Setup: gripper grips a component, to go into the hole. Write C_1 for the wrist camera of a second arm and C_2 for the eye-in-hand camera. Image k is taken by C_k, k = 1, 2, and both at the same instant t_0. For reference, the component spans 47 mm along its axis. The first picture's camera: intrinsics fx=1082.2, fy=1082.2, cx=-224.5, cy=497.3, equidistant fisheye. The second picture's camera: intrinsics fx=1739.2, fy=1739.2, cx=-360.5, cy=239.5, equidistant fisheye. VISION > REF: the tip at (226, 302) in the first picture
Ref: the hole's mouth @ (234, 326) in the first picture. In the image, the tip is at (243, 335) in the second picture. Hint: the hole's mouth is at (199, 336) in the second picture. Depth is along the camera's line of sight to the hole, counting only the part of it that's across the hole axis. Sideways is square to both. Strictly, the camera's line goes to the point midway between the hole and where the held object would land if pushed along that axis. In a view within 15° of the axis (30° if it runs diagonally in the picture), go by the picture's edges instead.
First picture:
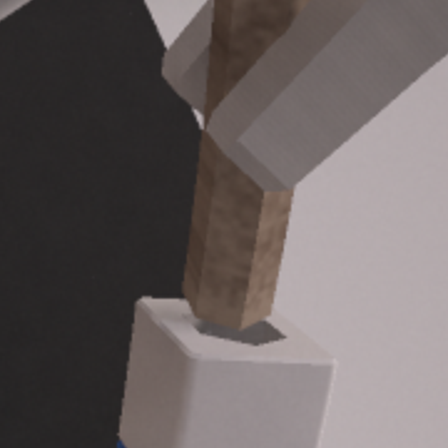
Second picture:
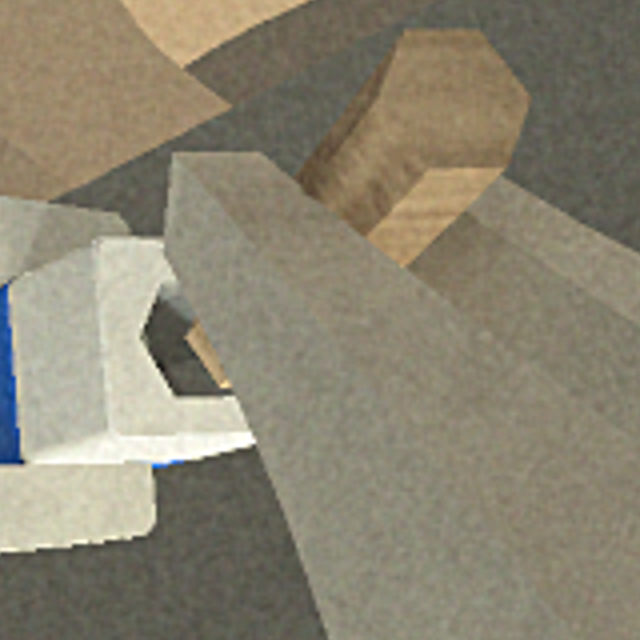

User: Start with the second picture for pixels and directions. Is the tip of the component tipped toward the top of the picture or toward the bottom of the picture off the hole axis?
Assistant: down
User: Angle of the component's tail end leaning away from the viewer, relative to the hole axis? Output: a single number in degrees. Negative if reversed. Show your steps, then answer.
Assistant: Tip at (243, 335)
30 mm back along its center line: (363, 203)
If it were straight, that would be at (480, 249)
The difference has a component of 81.0 px toward the viewer
At about 11.02 px/mm, that's 81.0 / 11.02 = 7.4 mm
Its tail end leans asin(7.4 / 30) = 14° that way, so its tip points away from the viewer
=> -14
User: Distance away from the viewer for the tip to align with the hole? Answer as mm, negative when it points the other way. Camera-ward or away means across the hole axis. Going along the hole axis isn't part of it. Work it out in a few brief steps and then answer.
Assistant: The second picture: tip at (243, 335), hole at (199, 336)
The first picture: tip at (226, 302), hole at (234, 326)
Let g be the gap along the axis, d the offset away from the second picture's camera, and s the offset downward in the second picture
s ≈ 1.1 mm
In the second picture it looks 3.4 mm out along the axis: 0.56 g + 0.83 d - 0.01 s = 3.4
In the first picture it looks 2.3 mm out along the axis: 0.96 g + 0.22 d + 0.19 s = 2.3
Solving: g = 1.5 mm, d = 3.1 mm
=> -3.1
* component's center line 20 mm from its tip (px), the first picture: (252, 131)
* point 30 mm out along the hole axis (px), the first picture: (269, 34)
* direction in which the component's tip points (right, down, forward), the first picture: [0.11, 0.71, 0.70]
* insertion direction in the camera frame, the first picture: [0.00, 0.88, 0.47]
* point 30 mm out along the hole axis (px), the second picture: (429, 251)
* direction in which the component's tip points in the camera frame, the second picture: [0.06, 0.33, 0.94]
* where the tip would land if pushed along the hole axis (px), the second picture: (233, 338)
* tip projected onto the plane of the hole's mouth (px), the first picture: (224, 316)
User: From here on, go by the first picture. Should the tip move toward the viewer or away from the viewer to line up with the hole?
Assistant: toward
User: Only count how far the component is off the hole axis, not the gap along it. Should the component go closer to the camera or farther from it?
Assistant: Closer
